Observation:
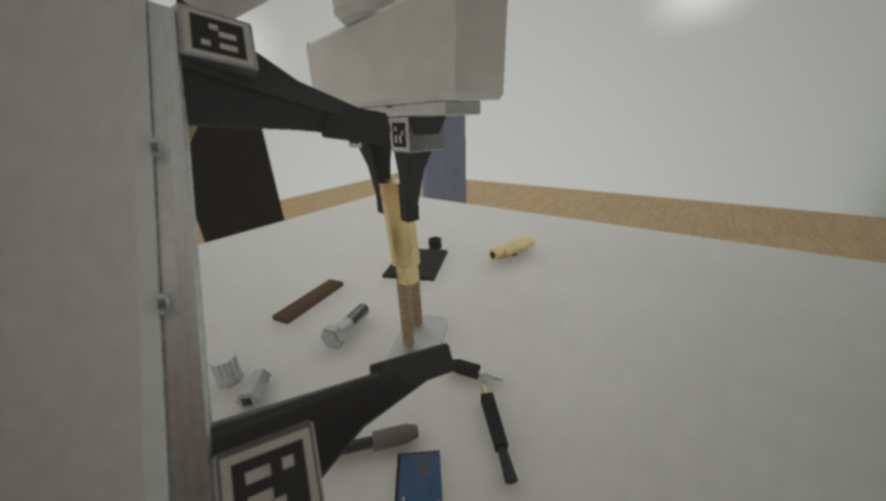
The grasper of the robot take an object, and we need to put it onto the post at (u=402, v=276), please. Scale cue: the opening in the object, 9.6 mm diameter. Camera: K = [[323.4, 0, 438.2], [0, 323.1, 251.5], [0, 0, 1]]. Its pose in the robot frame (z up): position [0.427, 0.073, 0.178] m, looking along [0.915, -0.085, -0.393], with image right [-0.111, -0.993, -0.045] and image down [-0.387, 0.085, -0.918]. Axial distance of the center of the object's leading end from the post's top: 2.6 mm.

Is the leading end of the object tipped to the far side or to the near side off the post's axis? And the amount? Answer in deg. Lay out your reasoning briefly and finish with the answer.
If it were straight, the object would be seen about 62° from end-on
It's seen about 61° from end-on
Its top leans 62 - 61 = 1° to the near side, so its leading end points to the far side
Final answer: far side, 1°
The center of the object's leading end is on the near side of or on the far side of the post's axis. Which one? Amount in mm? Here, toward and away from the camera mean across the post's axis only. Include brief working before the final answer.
Leading end at (408, 280), post at (402, 276)
Gap along the axis ≈ 2.6 mm
Pushed straight on, it lands at (409, 283)
Its miss has a component of 7.3 px to the near side
Scale that way ≈ 0.63 px/mm
Offset = 7.3 / 0.63 = 11.6 mm
Final answer: near side, 11.6 mm
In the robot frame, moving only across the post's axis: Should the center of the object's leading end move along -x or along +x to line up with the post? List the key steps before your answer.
Move right ≈ -4.7 mm, along [0.03, -1.00, 0.00]
Move to the far side ≈ 11.5 mm, along [1.00, 0.03, 0.00]
x: -4.7 × 0.03 + 11.5 × 1.0 = 11.4 mm
Final answer: +x
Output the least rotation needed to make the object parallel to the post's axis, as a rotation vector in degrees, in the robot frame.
[3, 1, 0]
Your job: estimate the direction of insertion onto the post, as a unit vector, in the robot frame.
[0.00, 0.00, -1.00]
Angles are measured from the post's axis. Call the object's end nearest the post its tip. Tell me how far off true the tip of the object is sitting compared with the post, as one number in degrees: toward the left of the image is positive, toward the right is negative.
-3°
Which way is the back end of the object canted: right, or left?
It's canted left.
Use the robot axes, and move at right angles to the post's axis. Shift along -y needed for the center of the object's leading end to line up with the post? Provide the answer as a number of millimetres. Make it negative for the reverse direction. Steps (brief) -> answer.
Move right ≈ -4.7 mm, along [0.03, -1.00, 0.00]
Move to the far side ≈ 11.5 mm, along [1.00, 0.03, 0.00]
y: -4.7 × -1.0 + 11.5 × 0.03 = 5.0 mm
Final answer: -5.0
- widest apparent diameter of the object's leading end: 21 px
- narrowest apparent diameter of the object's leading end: 10 px
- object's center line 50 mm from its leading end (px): (399, 213)
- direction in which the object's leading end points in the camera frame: [0.09, 0.91, 0.42]
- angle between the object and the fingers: 4°
